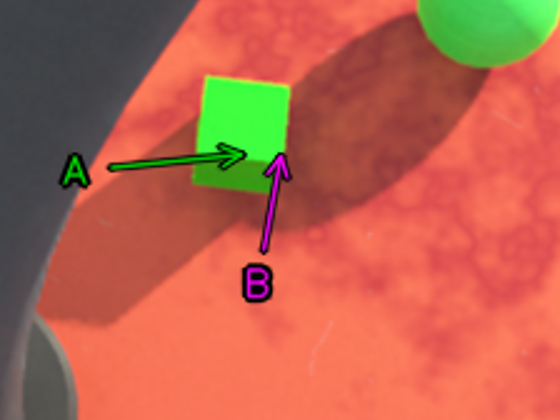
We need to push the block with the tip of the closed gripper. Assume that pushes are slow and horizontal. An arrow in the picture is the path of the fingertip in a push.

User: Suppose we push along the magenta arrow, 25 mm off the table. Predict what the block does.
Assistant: It slides, and turns counterclockwise by about 30° (seen from above).
